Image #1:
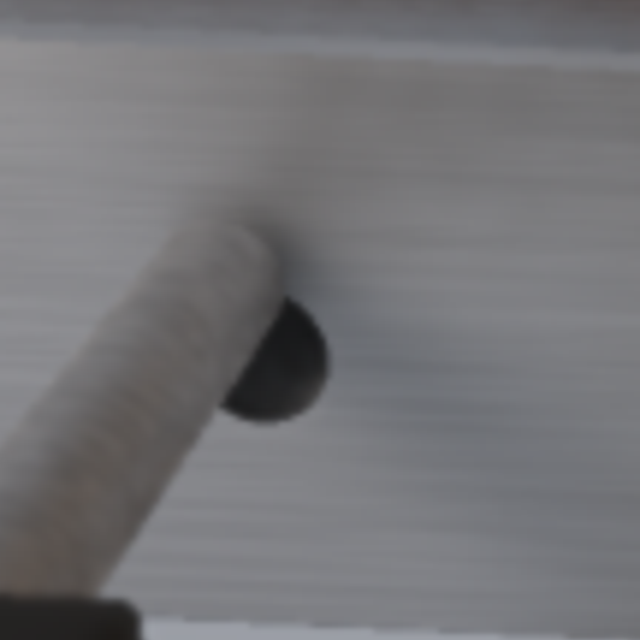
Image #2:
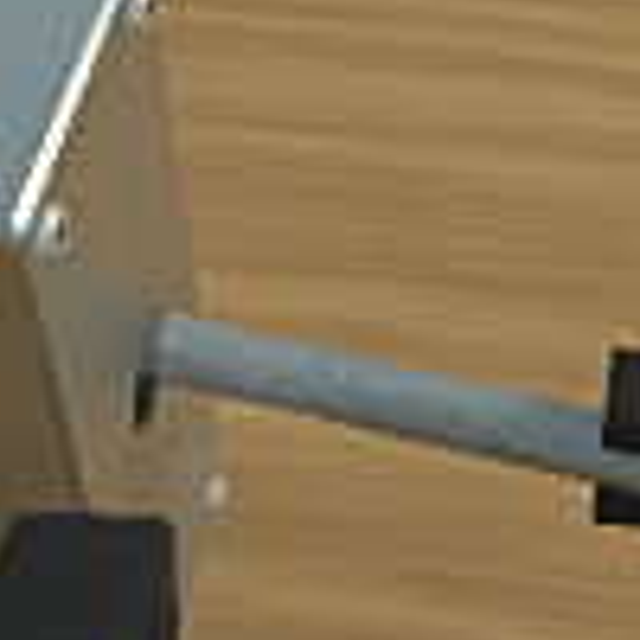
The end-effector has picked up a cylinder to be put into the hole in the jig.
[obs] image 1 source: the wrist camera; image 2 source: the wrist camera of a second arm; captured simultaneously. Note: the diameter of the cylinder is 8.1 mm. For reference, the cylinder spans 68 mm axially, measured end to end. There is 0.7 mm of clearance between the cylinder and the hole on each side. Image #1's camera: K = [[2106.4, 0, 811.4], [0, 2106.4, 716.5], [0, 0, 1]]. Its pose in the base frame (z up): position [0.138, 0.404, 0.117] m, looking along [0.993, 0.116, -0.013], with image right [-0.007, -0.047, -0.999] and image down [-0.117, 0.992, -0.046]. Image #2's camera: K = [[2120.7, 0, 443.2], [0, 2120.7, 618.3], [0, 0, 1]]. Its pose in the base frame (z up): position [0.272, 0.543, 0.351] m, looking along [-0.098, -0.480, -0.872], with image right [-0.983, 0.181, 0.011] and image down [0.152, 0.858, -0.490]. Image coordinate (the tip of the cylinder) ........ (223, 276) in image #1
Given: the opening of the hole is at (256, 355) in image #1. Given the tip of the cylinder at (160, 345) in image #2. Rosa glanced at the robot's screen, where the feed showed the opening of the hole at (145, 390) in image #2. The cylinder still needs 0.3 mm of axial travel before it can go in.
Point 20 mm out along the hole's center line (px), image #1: (171, 478)
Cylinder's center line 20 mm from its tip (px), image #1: (127, 409)
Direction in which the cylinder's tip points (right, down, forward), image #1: [0.03, -0.54, 0.84]
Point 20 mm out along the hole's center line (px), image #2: (315, 423)
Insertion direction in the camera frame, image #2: [-0.98, -0.20, 0.10]
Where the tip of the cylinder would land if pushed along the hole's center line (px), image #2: (157, 345)
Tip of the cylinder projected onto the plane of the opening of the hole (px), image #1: (224, 274)

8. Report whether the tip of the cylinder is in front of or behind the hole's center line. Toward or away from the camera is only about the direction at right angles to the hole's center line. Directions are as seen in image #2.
Behind

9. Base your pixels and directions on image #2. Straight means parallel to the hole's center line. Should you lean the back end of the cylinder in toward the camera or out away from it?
away

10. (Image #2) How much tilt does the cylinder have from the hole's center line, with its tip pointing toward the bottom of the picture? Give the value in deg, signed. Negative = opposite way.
-2

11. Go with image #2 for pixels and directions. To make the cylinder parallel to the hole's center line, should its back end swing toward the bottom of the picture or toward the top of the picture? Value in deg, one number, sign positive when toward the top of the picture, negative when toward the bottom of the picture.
2
